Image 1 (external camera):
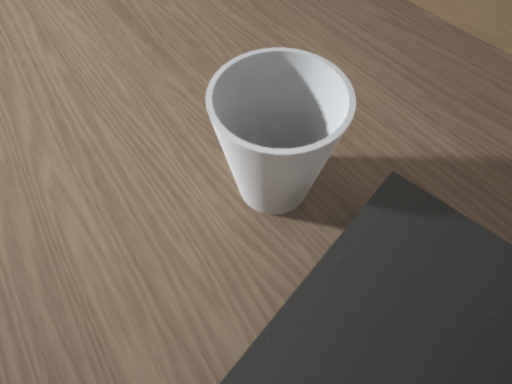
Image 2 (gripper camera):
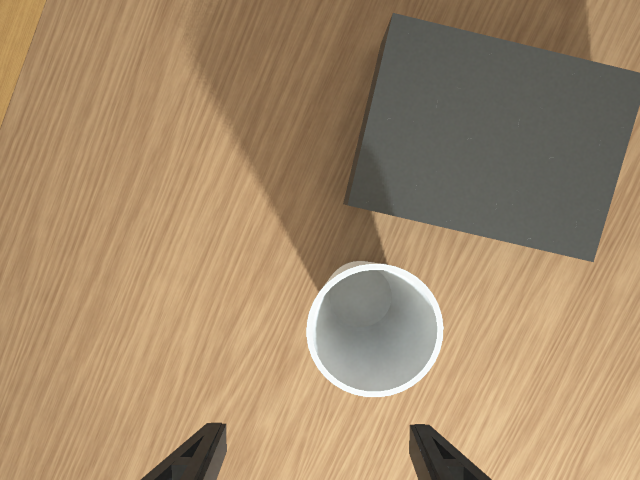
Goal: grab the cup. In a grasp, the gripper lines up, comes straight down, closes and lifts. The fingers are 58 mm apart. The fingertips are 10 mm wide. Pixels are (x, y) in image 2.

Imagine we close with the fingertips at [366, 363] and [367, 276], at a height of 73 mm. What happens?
A finger hits the cup on the way in.
